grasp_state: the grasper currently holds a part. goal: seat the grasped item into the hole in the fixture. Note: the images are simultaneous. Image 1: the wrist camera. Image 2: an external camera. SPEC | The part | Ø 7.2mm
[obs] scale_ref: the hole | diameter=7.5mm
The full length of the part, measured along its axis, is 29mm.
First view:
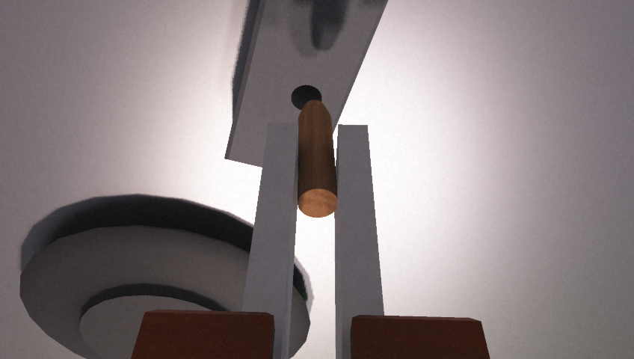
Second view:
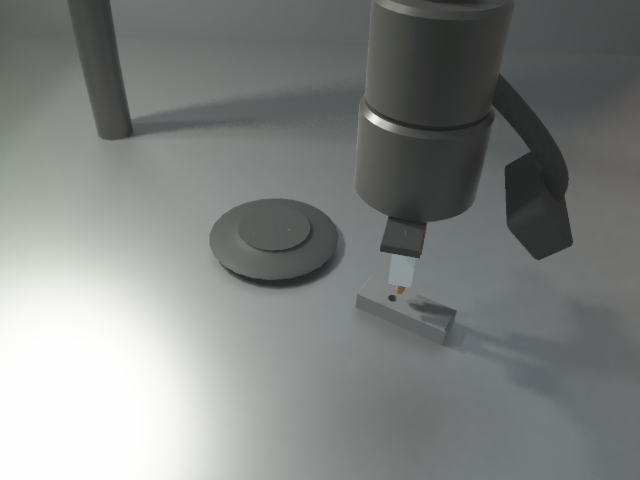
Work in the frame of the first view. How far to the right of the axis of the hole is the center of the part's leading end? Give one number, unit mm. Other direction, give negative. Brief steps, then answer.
Tip at (314, 109), hole at (306, 98)
Gap along the axis ≈ 10.2 mm
Pushed straight in, it lands at (315, 83)
Its miss has a component of 8.1 px to the right
Scale that way ≈ 4.21 px/mm
Offset = 8.1 / 4.21 = 1.9 mm
=> 1.9

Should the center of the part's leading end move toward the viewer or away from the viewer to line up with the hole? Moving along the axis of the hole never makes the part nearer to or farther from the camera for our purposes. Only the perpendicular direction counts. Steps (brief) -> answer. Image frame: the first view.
The first view: tip at (314, 109), hole at (306, 98)
The second view: tip at (399, 291), hole at (392, 298)
Let g be the gap along the axis, d the offset away from the first view's camera, and s the offset to the right in the first view
s ≈ 1.9 mm
In the first view it looks 2.2 mm out along the axis: 0.56 g + 0.83 d - 0.01 s = 2.2
In the second view it looks 5.7 mm out along the axis: 0.71 g + 0.05 d - 0.7 s = 5.7
Solving: g = 10.2 mm, d = -4.2 mm
=> Away

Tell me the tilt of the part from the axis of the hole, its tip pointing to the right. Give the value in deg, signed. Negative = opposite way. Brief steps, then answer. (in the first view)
Tip at (314, 109)
20 mm back along its center line: (316, 168)
If it were straight, that would be at (312, 170)
The difference has a component of 4.5 px to the right
At about 5.27 px/mm, that's 4.5 / 5.27 = 0.9 mm
Its back end leans asin(0.9 / 20) = 3° that way, so its tip points to the left
=> -3

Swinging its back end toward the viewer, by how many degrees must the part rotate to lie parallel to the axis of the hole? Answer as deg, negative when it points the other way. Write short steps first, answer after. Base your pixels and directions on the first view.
Tip at (314, 109)
20 mm back along its center line: (316, 168)
If it were straight, that would be at (312, 170)
The difference has a component of 2.1 px toward the viewer
At about 3.9 px/mm, that's 2.1 / 3.9 = 0.5 mm
Its back end leans asin(0.5 / 20) = 1° that way, so its tip points away from the viewer
=> -1
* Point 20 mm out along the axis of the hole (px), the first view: (303, 152)
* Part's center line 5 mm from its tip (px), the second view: (400, 287)
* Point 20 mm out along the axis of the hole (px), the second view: (396, 279)
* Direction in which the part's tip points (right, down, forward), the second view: [-0.05, 0.75, 0.66]
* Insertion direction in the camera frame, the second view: [-0.04, 0.78, 0.63]
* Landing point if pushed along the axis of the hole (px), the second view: (397, 301)
